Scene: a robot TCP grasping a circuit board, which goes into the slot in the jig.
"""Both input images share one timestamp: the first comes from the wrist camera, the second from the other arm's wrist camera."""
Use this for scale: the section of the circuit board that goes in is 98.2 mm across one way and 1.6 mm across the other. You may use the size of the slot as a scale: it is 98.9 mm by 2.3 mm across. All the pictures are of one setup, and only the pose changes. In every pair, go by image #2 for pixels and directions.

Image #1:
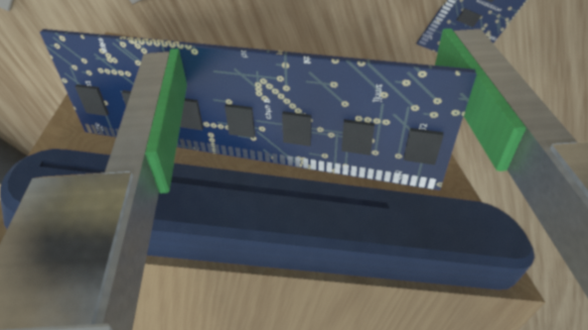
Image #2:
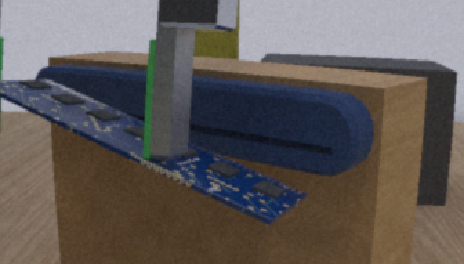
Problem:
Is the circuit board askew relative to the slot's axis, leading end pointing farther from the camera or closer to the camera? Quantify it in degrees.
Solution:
17 degrees farther
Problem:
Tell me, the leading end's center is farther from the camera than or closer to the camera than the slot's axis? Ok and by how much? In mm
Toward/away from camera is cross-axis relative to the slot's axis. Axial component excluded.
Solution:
3 mm farther
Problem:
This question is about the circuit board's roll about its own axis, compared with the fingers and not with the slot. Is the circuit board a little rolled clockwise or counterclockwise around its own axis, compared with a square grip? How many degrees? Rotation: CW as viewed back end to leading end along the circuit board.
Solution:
16 degrees clockwise
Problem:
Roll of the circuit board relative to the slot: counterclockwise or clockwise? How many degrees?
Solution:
16 degrees clockwise
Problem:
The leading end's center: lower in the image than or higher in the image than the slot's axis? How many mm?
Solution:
1 mm higher
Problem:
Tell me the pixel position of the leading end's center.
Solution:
(165, 133)
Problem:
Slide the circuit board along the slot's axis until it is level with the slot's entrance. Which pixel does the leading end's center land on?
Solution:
(189, 127)

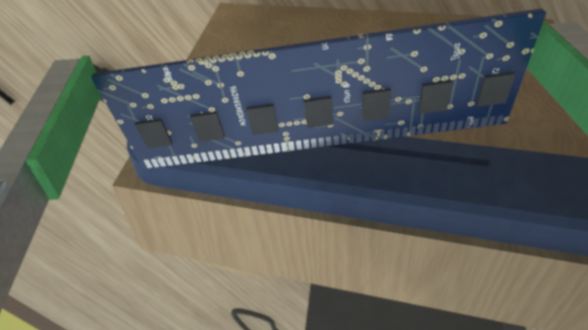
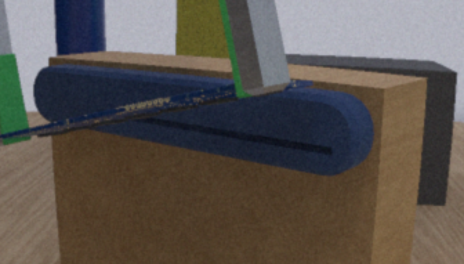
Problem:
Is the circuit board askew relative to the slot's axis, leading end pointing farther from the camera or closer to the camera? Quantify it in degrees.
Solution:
5 degrees farther
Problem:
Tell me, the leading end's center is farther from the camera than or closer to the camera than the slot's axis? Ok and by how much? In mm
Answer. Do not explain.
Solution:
2 mm farther
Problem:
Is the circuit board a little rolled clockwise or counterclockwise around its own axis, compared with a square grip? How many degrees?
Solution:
0 degrees
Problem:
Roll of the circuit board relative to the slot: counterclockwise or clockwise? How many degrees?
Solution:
14 degrees counterclockwise
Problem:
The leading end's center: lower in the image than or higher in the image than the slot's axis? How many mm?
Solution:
8 mm higher
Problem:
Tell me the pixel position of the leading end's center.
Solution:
(174, 108)
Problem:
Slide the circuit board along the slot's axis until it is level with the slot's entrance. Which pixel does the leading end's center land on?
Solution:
(188, 105)

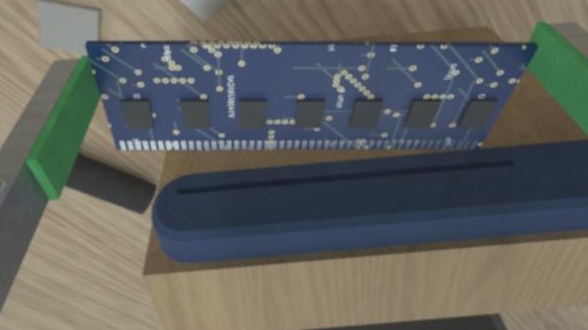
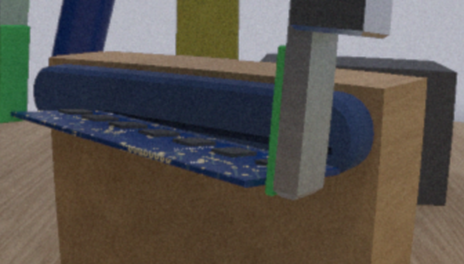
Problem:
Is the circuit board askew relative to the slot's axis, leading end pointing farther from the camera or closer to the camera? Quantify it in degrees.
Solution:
3 degrees closer
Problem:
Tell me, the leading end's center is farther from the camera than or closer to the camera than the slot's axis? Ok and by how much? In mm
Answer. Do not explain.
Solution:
13 mm closer
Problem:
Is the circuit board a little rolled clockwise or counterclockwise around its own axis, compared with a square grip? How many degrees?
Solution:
0 degrees
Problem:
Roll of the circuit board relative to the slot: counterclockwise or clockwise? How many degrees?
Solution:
2 degrees clockwise
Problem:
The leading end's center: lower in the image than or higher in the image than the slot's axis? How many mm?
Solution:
3 mm lower
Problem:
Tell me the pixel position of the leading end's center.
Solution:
(198, 136)
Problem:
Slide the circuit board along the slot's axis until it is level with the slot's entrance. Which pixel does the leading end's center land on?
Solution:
(229, 128)
